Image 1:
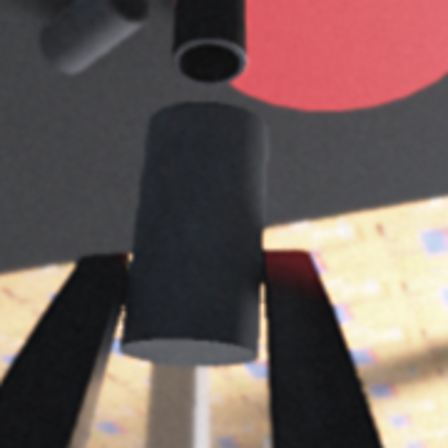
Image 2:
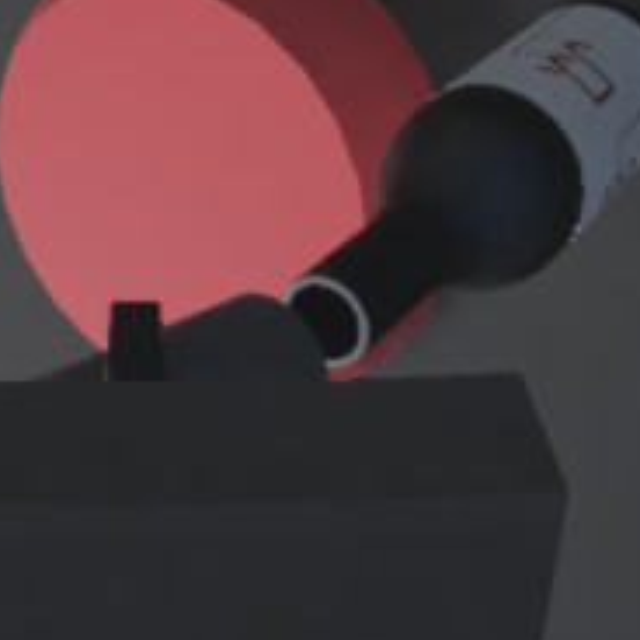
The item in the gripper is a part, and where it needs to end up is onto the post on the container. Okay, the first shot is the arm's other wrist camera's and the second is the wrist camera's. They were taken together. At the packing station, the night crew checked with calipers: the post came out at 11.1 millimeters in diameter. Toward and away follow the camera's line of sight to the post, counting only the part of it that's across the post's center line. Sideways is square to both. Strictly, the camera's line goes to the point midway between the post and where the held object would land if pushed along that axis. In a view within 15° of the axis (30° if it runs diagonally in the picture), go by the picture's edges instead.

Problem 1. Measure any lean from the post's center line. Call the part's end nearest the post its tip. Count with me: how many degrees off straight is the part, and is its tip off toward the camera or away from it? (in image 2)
4 degrees, toward the camera.

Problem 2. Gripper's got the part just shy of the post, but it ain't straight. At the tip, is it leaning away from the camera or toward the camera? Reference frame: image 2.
Toward

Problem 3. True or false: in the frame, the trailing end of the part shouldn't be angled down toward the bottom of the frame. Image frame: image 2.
False
